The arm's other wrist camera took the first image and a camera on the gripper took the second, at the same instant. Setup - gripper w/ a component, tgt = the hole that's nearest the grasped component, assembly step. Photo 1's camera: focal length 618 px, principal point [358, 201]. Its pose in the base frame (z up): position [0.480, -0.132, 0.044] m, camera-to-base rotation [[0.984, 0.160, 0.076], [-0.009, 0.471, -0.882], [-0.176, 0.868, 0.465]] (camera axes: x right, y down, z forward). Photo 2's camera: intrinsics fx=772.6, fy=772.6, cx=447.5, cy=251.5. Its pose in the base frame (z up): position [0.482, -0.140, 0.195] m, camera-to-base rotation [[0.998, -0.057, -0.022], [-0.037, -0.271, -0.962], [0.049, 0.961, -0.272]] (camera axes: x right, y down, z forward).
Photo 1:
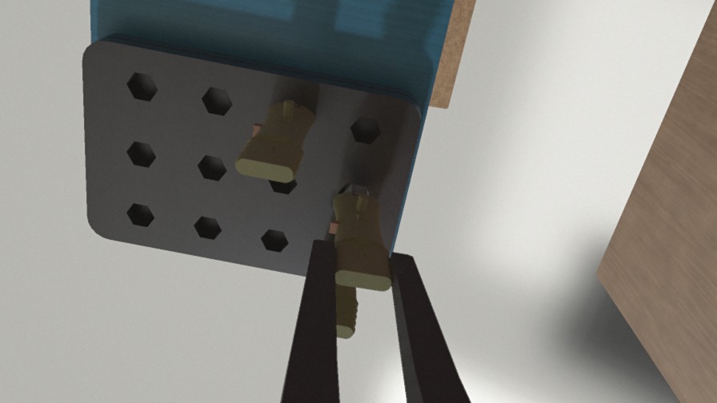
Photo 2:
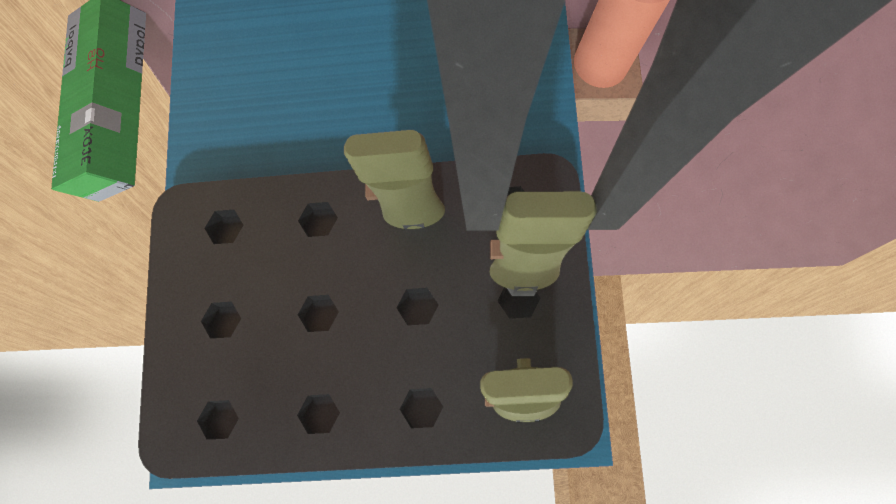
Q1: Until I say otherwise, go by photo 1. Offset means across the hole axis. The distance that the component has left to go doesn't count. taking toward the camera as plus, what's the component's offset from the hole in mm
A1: +3.8 mm
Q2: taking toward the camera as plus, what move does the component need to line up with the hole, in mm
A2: -3.8 mm
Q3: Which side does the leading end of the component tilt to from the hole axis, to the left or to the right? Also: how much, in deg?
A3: Left, 6 degrees
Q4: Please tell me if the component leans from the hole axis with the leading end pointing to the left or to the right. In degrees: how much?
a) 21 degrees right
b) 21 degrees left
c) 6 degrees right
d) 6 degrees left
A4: d
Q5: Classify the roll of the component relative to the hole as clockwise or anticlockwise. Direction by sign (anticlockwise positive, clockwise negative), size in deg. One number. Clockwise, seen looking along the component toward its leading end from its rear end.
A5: -2
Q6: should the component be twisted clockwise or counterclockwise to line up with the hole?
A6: counterclockwise
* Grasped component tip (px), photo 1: [356, 196]
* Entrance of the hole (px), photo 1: [352, 195]
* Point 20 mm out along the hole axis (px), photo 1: [348, 220]
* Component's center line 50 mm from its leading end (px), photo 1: [362, 273]
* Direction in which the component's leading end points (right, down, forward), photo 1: [-0.04, -0.46, 0.89]
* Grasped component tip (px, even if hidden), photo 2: [522, 278]
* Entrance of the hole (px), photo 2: [518, 299]
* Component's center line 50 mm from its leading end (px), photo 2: [547, 211]
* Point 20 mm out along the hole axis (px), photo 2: [517, 282]
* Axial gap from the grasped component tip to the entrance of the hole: 8.0 mm
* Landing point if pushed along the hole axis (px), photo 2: [522, 285]
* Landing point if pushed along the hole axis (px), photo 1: [357, 187]
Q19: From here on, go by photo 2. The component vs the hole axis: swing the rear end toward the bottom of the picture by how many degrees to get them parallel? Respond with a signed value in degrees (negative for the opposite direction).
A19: 1
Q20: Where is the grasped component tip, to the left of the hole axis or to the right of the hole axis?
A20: Right
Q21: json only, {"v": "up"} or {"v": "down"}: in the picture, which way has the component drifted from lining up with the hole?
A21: {"v": "up"}
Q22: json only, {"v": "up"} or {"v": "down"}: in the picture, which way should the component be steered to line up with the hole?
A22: {"v": "down"}
